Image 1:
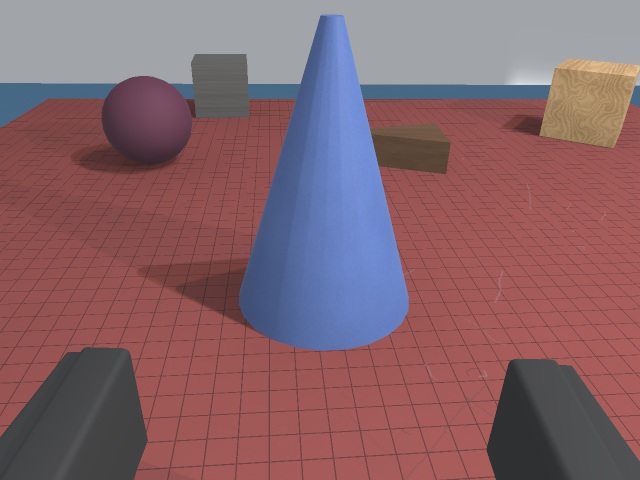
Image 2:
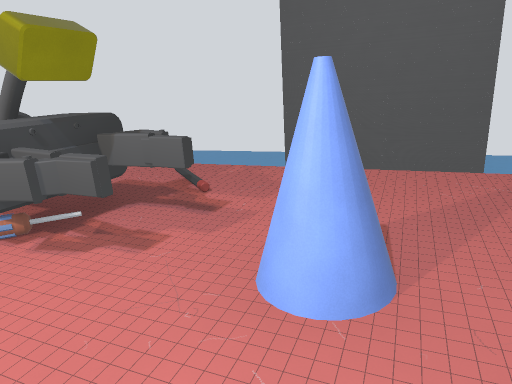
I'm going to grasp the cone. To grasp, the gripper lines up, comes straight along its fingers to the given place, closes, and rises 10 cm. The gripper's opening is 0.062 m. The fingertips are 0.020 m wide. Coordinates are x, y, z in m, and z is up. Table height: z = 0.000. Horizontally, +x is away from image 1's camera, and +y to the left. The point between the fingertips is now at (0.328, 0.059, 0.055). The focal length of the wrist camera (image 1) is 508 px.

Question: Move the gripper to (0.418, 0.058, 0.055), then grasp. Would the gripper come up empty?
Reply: Yes.
